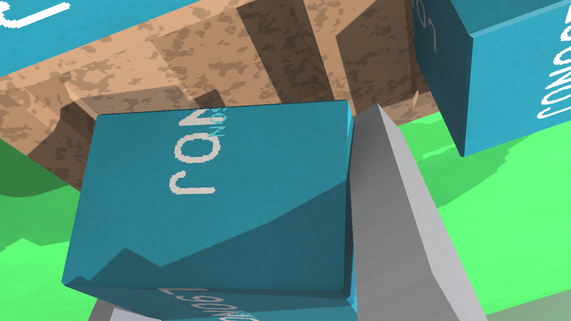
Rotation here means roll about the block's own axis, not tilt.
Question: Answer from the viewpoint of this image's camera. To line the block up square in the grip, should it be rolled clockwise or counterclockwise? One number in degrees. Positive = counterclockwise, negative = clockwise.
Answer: 23
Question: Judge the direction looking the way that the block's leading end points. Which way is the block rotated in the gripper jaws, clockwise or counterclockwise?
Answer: Clockwise
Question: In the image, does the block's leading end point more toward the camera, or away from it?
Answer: Away
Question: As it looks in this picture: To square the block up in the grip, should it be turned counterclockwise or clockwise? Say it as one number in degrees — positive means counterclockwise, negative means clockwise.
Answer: 23
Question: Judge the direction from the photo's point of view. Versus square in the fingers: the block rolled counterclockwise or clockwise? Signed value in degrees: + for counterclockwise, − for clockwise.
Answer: -23
